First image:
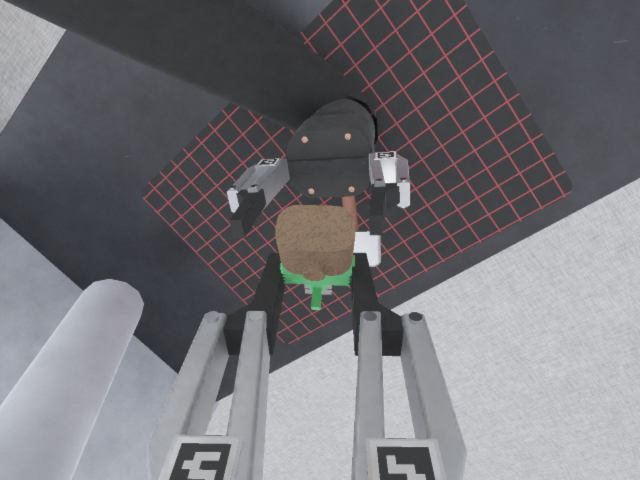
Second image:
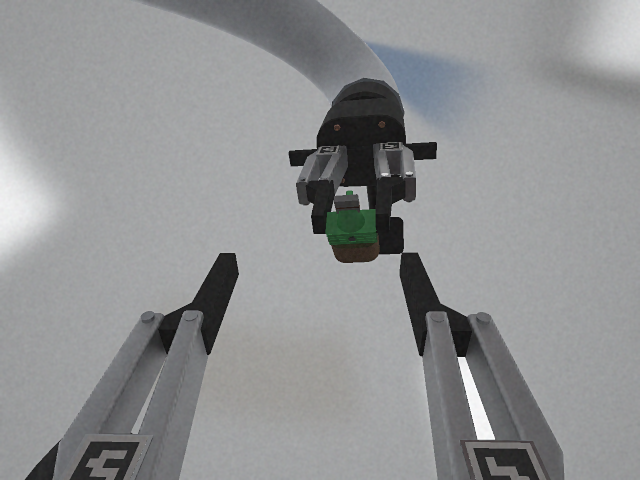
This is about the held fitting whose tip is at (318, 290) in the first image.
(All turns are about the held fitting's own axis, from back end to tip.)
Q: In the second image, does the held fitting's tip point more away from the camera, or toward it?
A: toward

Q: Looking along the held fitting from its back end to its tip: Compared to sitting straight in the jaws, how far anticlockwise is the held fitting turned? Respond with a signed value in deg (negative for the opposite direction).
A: -2
